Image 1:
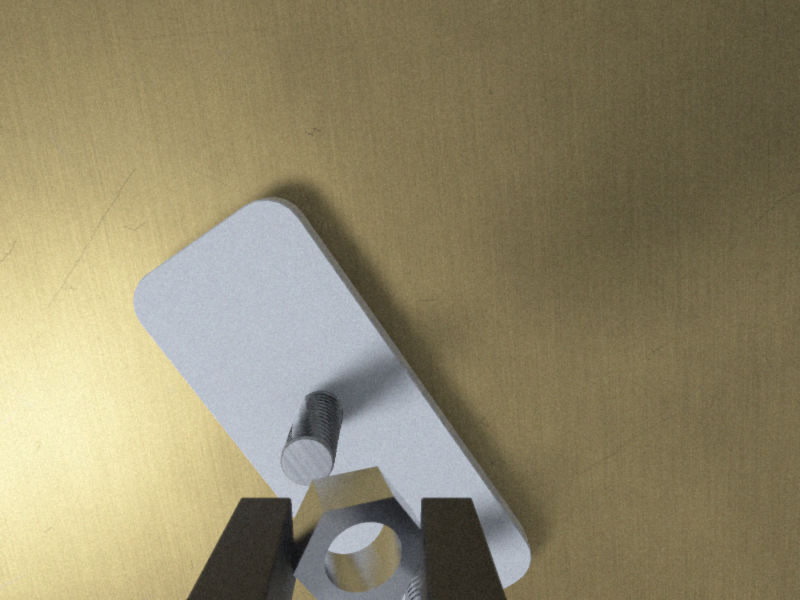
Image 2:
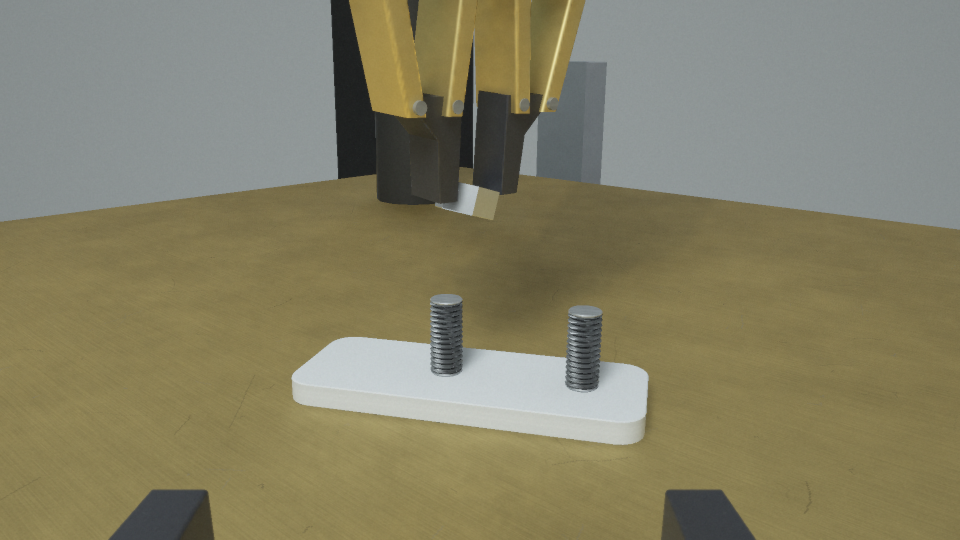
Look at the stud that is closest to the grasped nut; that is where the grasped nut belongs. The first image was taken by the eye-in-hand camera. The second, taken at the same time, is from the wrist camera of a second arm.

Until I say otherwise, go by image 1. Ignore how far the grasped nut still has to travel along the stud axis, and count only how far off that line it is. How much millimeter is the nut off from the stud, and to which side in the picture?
10.3 mm to the right
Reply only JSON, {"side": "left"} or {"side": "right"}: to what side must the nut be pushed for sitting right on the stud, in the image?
{"side": "left"}
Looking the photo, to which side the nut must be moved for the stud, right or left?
Left
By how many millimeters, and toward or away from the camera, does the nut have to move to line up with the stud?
6.1 mm away from the camera.
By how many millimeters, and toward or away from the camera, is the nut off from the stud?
6.1 mm toward the camera.
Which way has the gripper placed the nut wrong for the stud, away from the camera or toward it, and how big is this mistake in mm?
Toward the camera, 6.1 mm.
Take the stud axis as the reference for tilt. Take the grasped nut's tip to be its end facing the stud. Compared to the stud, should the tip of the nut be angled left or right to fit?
Right.
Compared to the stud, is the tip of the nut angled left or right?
Left.
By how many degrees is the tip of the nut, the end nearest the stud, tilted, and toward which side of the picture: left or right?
16.2° to the left
